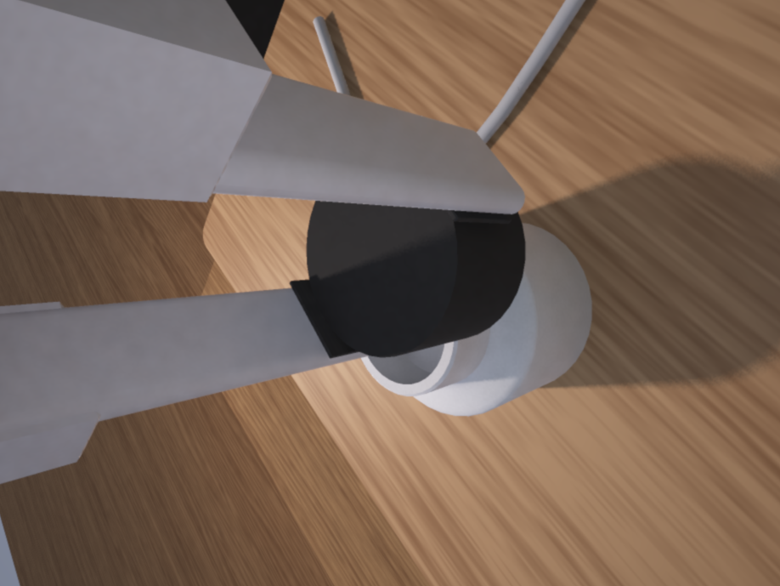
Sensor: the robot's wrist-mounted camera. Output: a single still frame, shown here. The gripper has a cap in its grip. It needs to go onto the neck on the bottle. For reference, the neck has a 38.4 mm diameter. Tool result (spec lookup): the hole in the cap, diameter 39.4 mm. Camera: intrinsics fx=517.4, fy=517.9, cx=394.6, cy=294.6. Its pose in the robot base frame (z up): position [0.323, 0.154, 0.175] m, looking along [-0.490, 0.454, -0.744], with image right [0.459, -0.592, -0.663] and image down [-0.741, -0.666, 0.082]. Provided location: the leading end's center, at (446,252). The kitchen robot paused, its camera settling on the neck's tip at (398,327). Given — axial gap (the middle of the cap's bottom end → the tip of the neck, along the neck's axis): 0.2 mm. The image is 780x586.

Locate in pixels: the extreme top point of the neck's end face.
(390,261)

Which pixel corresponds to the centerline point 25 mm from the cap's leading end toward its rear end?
(377,254)

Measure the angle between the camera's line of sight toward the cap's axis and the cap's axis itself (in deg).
36°

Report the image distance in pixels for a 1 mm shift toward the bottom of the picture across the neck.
3.6

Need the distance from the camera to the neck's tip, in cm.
14.2 cm

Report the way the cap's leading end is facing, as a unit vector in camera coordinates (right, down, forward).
[0.66, -0.08, 0.74]

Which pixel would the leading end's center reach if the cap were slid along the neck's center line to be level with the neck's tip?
(446,252)

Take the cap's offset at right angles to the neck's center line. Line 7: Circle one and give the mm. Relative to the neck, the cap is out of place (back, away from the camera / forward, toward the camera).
Forward, toward the camera, 19 mm

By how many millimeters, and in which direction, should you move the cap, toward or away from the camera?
19 mm away from the camera

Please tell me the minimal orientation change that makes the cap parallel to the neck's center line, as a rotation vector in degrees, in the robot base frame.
[0, 0, 0]

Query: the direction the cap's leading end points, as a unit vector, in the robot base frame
[0.00, 0.00, -1.00]

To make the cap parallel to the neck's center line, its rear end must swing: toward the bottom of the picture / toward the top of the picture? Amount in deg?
0°
